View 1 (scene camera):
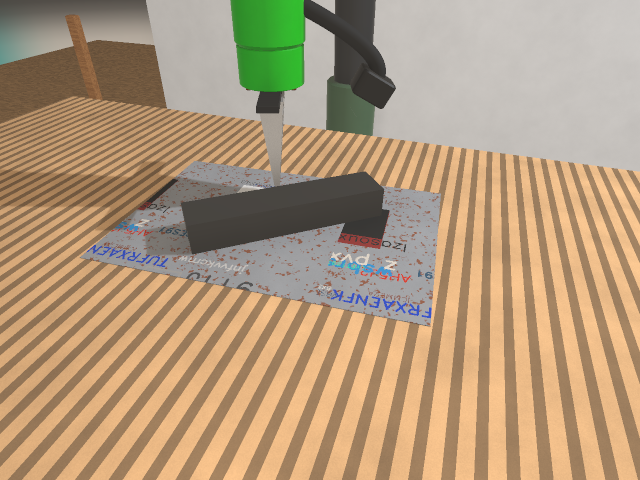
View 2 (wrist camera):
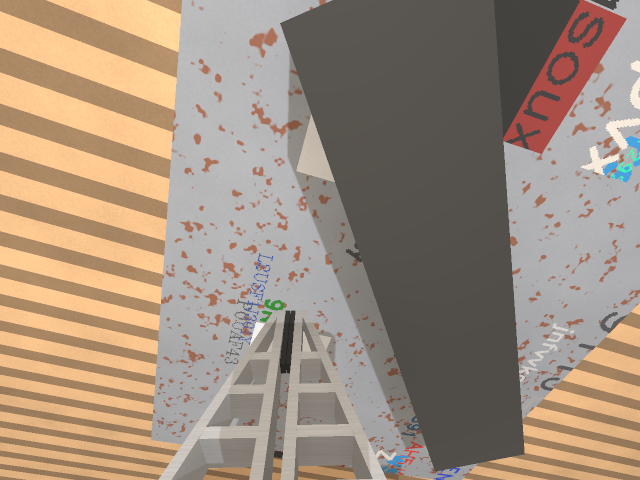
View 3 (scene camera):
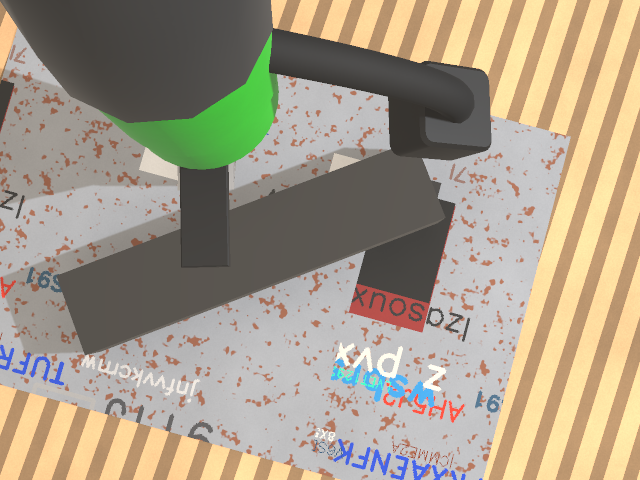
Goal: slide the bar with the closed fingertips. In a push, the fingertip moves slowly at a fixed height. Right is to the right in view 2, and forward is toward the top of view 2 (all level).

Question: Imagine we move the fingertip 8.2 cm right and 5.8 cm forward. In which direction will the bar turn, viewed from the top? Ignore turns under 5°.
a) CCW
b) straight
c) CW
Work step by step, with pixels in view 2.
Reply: The push goes from [291, 315] to [550, 168].
In view 2, it goes mostly right.
The center of mass is at [434, 293].
The push's line passes above the center of mass.
Pushing right, above the center of mass, turns it clockwise.
Answer: c

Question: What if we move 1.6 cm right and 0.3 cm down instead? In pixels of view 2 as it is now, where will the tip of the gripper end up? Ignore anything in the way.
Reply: [332, 309]

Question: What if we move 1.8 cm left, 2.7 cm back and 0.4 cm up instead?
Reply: [250, 370]
